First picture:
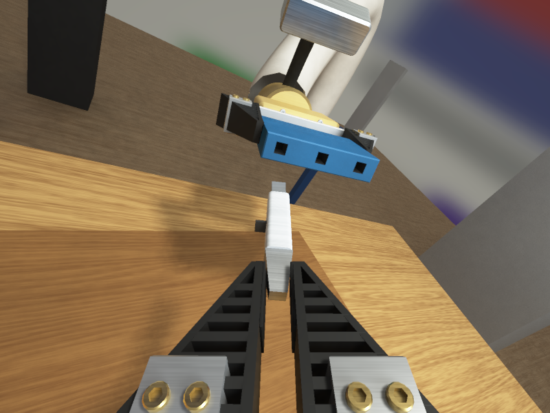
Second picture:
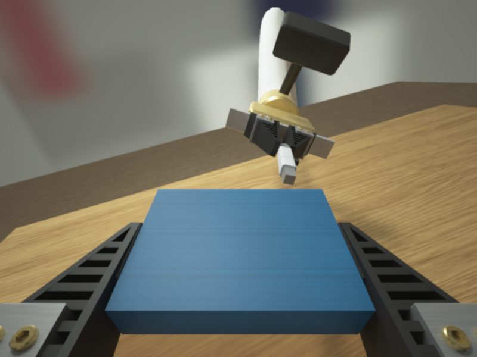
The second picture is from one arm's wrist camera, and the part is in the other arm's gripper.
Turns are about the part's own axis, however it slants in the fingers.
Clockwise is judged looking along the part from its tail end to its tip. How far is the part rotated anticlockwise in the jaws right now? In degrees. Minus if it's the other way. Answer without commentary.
-7
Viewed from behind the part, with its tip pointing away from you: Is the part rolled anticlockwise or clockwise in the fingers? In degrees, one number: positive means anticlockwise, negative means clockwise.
-7
